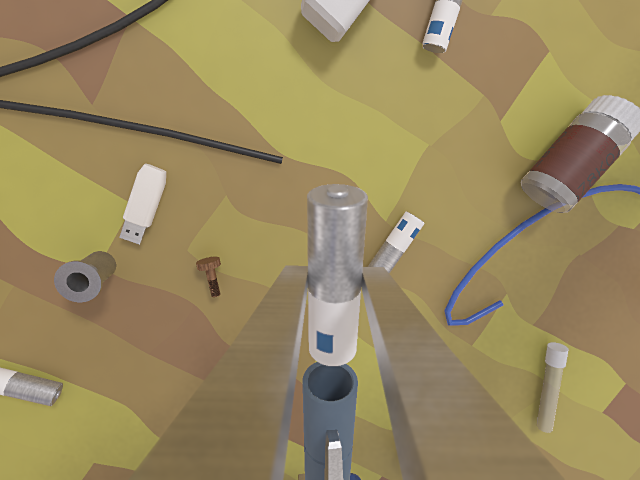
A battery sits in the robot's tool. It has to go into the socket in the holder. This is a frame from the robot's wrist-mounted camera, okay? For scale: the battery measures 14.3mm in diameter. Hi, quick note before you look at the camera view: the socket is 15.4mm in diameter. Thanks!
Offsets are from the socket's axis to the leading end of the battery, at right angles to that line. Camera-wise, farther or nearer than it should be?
Nearer
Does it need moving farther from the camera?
Yes.
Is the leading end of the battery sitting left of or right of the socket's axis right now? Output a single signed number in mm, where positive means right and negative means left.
0.5
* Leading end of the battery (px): (332,348)
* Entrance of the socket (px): (330,380)
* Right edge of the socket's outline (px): (352,381)
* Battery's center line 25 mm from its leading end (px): (334,280)
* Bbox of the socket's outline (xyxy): [307, 363, 352, 400]
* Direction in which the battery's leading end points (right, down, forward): [-0.01, 0.86, 0.50]
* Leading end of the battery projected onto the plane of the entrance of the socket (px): (331,395)
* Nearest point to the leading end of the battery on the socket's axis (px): (331,333)
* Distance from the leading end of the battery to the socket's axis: 6.0 mm
